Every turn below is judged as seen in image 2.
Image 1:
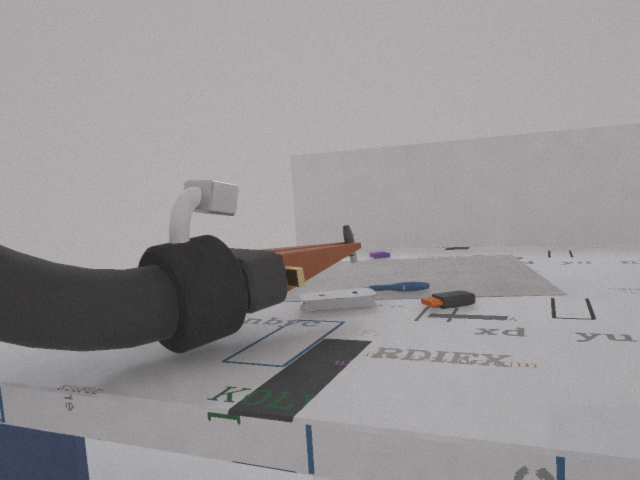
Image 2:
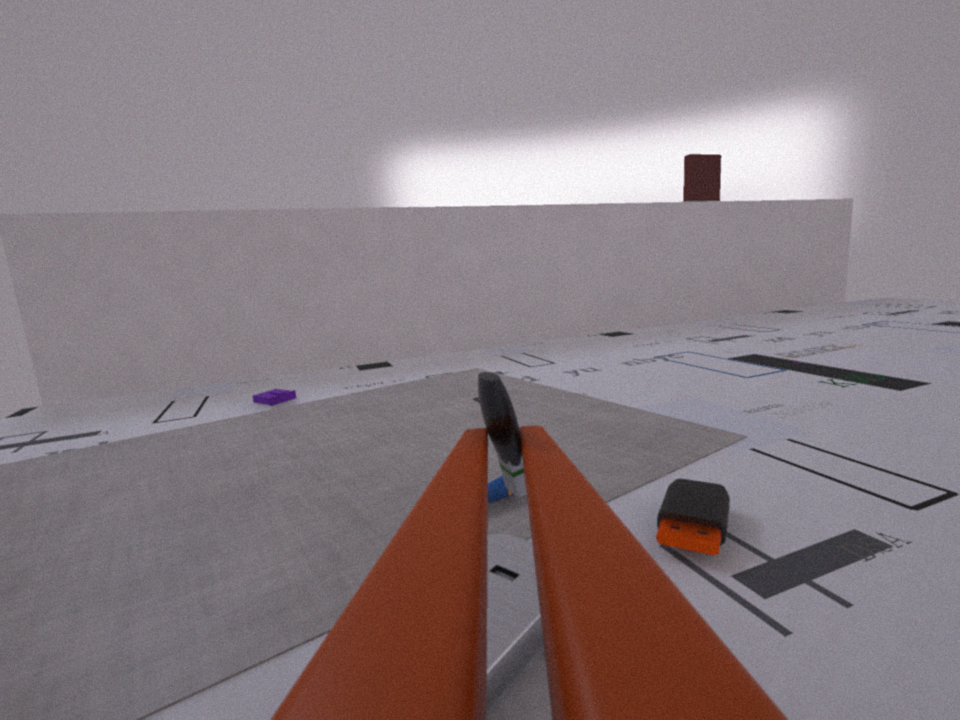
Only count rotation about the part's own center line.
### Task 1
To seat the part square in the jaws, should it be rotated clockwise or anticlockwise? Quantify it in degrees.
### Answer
clockwise, 25 degrees

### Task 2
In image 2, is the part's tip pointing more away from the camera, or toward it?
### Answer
away
